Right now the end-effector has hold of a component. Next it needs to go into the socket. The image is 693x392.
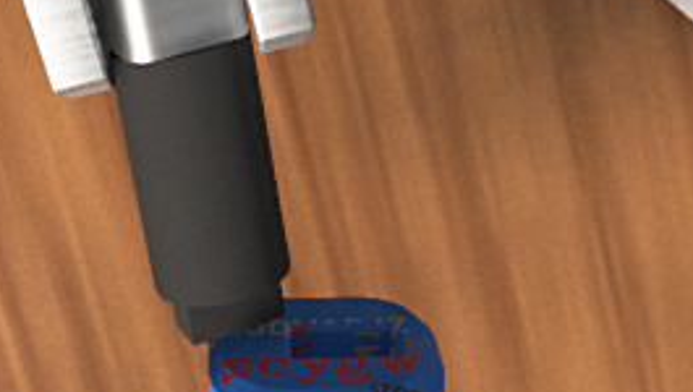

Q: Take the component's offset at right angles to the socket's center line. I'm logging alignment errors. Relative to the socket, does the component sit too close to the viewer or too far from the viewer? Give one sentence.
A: It sits too far from the viewer.
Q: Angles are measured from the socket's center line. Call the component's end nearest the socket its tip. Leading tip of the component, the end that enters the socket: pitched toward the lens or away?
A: Toward the lens
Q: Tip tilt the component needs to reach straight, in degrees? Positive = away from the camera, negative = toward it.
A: +2°
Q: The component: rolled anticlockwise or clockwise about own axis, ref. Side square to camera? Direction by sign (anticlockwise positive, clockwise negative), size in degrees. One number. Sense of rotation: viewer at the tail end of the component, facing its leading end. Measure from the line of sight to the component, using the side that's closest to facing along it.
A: 15
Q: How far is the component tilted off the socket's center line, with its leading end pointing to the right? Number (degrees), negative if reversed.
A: 9
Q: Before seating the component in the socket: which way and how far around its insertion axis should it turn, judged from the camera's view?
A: clockwise 19°
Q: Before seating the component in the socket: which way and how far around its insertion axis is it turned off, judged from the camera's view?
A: counterclockwise 19°
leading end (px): (231, 322)
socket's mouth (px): (343, 340)
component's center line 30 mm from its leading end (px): (181, 55)
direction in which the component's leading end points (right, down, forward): [0.18, 0.94, 0.28]
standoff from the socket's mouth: 0.9 mm
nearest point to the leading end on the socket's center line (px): (343, 332)
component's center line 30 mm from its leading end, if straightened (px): (225, 55)
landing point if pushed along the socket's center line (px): (231, 330)
